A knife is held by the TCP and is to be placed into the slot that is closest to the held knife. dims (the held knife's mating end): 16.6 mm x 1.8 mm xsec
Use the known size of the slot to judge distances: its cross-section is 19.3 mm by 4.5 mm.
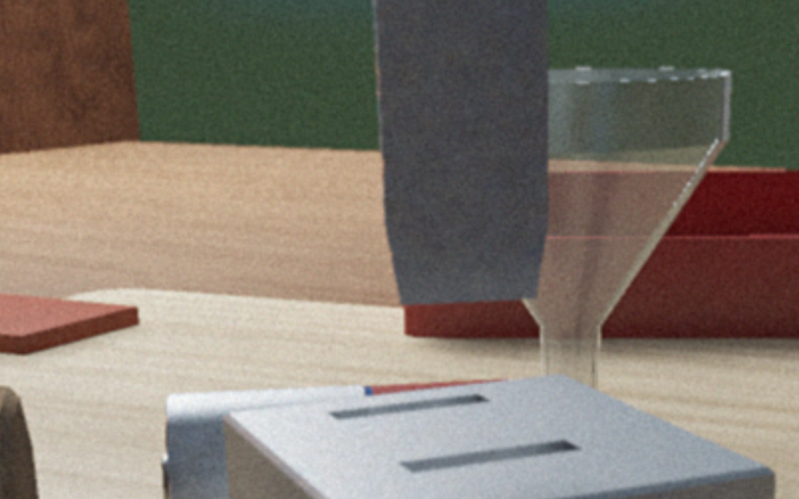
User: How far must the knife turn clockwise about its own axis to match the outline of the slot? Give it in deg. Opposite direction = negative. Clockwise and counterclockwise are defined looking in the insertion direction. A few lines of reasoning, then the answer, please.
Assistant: Across its tip, its midline runs from [400, 304] to [535, 298]
Matched to the slot, that would run from [404, 308] to [530, 294]
So it's rolled about 16° clockwise
Final answer: -16
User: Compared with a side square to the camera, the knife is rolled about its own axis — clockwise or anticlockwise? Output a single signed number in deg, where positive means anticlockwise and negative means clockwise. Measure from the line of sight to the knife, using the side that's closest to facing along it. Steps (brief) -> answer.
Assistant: Across its tip, its midline runs from [400, 304] to [535, 298]
Square to the camera, that would run from [400, 302] to [536, 299]
So it's rolled about 7° anticlockwise
Final answer: 7
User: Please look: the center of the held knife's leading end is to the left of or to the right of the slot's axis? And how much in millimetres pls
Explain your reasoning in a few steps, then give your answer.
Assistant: Tip at [468, 301], slot at [491, 455]
Gap along the axis ≈ 15.3 mm
Pushed straight in, it lands at [471, 444]
Its miss has a component of 19.5 px to the left
Scale that way ≈ 9.49 px/mm
Offset = 19.5 / 9.49 = 2.1 mm
Final answer: left, 2.1 mm
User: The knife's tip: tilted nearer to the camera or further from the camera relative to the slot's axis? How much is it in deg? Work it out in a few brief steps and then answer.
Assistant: If it were straight, the knife would be seen about 80° from end-on
It's seen about 79° from end-on
Its rear end leans 80 - 79 = 1° nearer to the camera, so its tip points further from the camera
Final answer: further, 1°
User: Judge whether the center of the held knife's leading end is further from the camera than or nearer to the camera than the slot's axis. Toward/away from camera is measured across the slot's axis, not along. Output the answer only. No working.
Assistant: further
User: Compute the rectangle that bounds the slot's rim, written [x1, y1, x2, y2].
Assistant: [396, 439, 583, 473]
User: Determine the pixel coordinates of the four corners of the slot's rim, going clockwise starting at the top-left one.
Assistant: [396, 462], [564, 439], [583, 449], [412, 473]
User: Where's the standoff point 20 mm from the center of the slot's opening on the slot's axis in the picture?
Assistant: [487, 261]
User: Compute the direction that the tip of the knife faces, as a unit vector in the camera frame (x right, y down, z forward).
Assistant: [0.02, 0.93, 0.36]
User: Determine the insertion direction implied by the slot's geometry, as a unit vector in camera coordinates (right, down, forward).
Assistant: [0.02, 0.94, 0.34]
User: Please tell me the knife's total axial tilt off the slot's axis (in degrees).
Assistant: 1°
